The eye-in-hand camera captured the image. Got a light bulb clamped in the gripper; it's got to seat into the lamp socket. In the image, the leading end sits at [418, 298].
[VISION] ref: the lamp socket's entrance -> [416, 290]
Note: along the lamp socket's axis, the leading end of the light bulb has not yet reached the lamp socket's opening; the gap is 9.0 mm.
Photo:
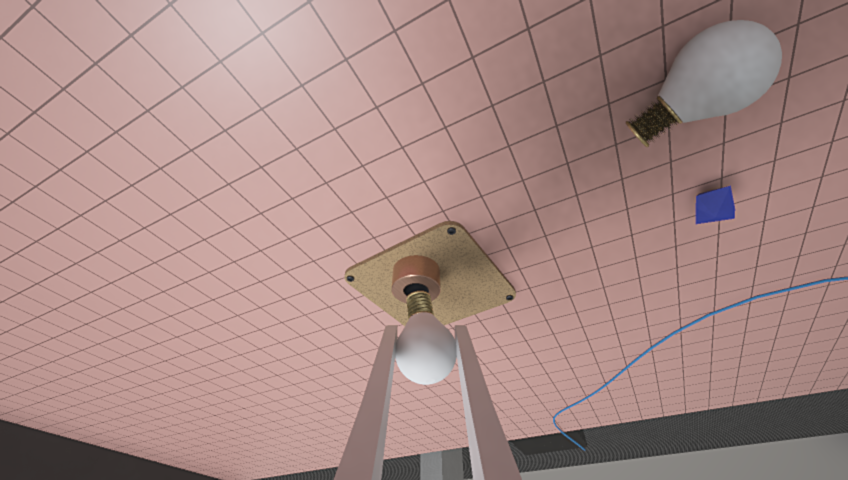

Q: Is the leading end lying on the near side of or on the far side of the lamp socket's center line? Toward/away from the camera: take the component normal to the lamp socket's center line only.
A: near side
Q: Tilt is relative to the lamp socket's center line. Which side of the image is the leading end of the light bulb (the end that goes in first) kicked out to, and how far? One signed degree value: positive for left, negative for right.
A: 7.2°
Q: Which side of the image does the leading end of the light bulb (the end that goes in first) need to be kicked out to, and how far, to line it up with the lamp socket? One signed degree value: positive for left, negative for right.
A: -7.2°
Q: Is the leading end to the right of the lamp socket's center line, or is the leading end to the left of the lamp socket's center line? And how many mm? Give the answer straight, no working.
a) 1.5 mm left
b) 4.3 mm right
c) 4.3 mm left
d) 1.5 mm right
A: d
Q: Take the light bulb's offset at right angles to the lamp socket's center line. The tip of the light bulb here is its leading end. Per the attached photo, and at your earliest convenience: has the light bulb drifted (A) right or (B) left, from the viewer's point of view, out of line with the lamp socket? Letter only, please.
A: A
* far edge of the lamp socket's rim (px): [415, 298]
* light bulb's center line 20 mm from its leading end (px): [423, 330]
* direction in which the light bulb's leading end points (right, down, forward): [-0.13, -0.71, 0.69]
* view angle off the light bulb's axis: 54.6°
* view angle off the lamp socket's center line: 53.3°
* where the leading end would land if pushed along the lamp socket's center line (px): [418, 285]
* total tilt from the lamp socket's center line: 7.2°
